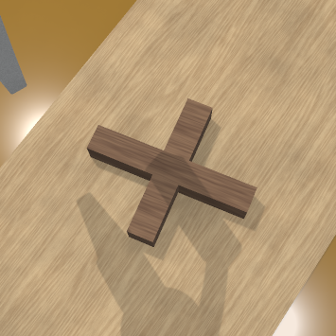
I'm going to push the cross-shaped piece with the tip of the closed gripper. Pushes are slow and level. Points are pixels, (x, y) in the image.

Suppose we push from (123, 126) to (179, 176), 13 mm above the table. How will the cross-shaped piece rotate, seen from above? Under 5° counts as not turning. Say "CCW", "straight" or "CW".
straight
